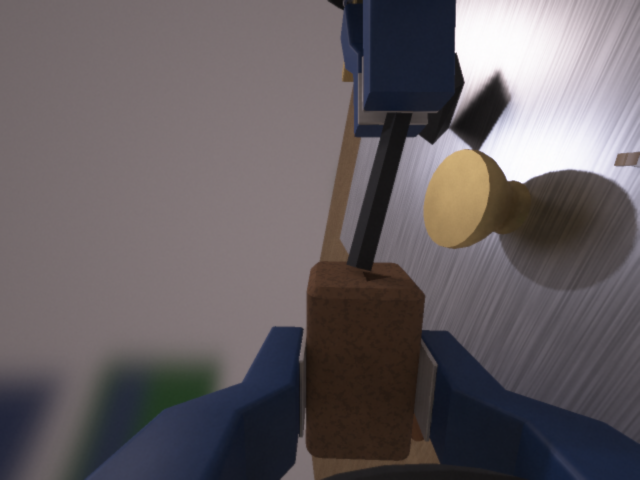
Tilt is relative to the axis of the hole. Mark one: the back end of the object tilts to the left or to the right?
right

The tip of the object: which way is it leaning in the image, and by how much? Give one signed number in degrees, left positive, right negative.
11.7°

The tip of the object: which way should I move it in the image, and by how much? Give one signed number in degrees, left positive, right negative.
-11.7°

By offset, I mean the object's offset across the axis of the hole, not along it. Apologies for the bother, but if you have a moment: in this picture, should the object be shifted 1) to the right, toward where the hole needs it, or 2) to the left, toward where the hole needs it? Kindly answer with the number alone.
1

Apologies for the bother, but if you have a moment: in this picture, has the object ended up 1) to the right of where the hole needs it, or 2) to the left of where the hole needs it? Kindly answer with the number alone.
2

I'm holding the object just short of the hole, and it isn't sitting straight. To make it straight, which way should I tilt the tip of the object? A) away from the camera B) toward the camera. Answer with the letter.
A

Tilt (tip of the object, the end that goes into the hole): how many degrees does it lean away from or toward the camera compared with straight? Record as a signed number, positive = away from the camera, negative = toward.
-16.9°

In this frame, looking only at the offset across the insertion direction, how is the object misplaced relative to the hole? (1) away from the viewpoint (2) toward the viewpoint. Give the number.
1
